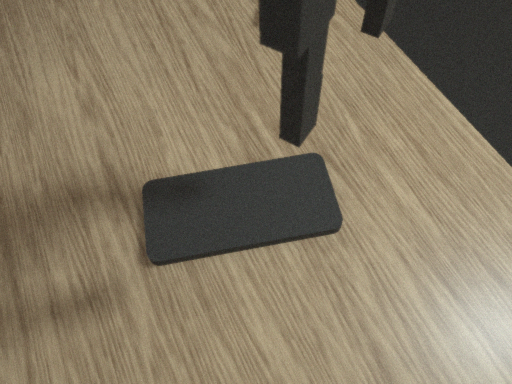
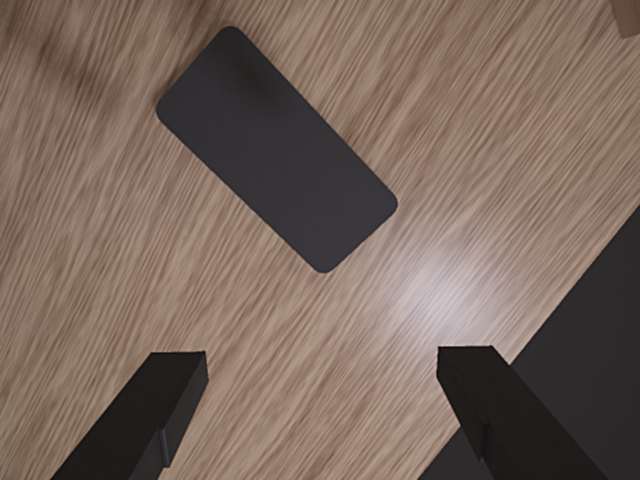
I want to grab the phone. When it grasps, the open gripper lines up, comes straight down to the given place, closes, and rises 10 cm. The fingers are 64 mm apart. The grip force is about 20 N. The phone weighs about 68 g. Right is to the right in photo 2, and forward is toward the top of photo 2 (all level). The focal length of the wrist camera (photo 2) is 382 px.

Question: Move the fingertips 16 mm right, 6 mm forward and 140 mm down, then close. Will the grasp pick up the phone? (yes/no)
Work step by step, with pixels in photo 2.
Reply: Open fingertips: [294, 231] and [395, 229]
Their height above the table: 6 mm
Way in: a finger hits the phone at [293, 225].
Answer: no

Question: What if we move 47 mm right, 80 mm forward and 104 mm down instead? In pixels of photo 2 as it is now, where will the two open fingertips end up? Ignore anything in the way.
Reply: [349, 102] and [479, 99]

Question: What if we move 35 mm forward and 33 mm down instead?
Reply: [227, 220] and [414, 216]

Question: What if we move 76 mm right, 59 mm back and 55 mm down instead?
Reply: [417, 411] and [556, 408]

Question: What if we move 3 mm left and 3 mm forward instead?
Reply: [196, 355] and [426, 350]

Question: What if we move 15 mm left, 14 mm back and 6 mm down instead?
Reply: [168, 396] and [378, 391]

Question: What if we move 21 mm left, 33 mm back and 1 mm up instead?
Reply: [145, 468] and [360, 463]

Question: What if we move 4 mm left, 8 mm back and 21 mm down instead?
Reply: [213, 353] and [403, 349]
